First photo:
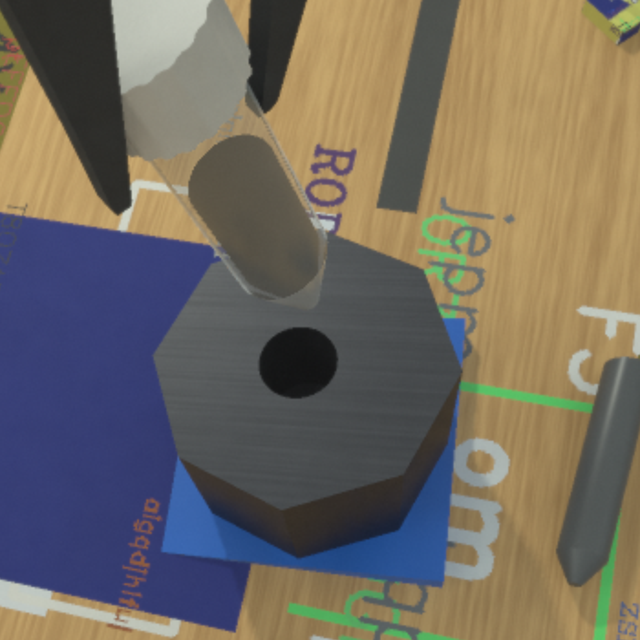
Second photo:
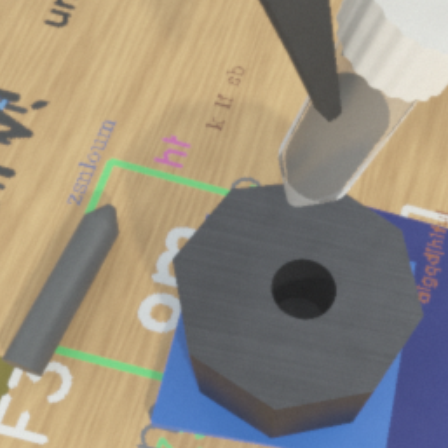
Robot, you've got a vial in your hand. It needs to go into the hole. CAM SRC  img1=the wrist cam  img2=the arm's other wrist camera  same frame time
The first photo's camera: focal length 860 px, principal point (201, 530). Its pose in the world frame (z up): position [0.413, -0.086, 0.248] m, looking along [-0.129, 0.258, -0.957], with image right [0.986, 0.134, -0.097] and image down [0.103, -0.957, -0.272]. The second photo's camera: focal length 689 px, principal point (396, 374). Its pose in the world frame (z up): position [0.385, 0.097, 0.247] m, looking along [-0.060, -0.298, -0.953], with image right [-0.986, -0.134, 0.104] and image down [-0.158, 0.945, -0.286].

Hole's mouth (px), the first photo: (297, 362)
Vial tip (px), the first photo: (308, 299)
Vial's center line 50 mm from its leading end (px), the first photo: (205, 135)
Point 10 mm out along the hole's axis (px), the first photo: (294, 342)
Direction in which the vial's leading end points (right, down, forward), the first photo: [0.42, 0.27, 0.87]
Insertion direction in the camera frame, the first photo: [0.19, 0.28, 0.94]
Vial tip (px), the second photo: (295, 198)
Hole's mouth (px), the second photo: (304, 288)
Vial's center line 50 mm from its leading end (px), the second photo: (374, 76)
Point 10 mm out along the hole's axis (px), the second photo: (306, 275)
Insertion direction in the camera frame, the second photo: [-0.20, 0.27, 0.94]
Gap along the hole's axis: 40 mm
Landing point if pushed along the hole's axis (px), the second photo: (287, 265)
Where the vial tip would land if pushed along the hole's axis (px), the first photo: (320, 387)

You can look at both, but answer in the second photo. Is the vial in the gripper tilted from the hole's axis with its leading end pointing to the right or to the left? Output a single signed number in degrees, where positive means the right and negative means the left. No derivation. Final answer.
-13.9

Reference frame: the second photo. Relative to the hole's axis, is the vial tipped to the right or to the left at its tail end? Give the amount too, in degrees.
Right, 13.9 degrees

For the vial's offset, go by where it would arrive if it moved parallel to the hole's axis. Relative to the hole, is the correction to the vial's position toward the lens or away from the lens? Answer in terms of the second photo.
Toward the lens

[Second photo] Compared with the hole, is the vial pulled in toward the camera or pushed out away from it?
Pushed out
